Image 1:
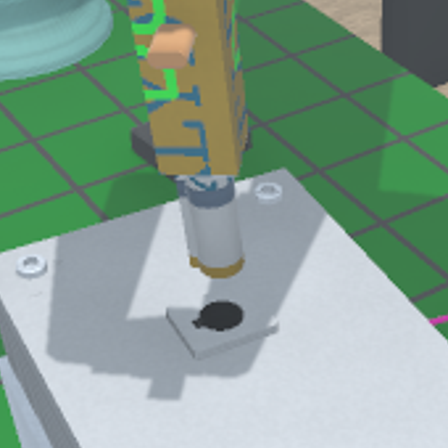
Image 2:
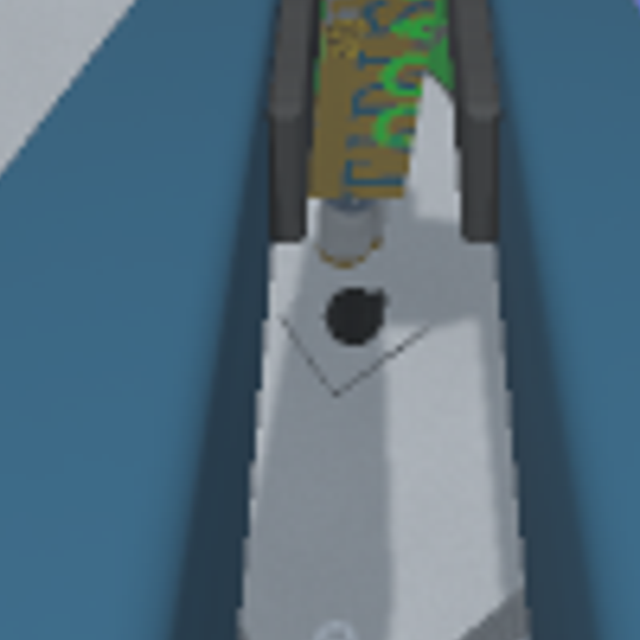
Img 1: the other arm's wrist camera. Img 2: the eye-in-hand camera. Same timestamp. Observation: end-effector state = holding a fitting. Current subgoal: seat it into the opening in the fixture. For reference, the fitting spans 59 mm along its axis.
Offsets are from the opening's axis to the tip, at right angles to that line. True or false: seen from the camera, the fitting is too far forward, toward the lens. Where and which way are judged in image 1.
True

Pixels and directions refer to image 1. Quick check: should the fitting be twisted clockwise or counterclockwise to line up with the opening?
counterclockwise

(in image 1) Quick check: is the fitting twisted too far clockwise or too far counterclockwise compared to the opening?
clockwise

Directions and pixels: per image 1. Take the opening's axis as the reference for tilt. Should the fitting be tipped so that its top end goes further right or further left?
right

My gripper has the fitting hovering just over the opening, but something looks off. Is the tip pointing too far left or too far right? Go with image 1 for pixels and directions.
Too far right.

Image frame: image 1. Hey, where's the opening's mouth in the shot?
[221, 315]

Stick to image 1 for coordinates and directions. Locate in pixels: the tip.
[221, 264]

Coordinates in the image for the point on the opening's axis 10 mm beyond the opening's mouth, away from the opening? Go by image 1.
[215, 250]

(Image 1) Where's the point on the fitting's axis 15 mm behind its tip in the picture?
[205, 153]

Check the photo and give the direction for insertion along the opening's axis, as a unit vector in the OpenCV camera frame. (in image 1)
[-0.01, 0.69, 0.72]

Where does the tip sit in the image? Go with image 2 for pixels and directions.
[343, 242]

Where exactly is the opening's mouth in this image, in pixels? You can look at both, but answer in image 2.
[354, 316]

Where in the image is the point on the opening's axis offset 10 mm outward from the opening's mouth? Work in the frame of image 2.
[356, 266]

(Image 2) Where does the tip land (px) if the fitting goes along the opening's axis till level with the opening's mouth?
[341, 292]

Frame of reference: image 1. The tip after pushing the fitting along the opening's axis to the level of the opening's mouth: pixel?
[227, 329]

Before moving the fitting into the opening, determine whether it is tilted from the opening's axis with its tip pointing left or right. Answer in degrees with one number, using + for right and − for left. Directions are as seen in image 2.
-2.5

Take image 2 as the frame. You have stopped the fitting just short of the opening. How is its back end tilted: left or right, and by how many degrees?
Right, 2.5°

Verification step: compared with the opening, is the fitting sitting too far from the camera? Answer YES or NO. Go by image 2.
YES

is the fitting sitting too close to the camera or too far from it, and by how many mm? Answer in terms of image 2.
too far from the camera, 2.4 mm
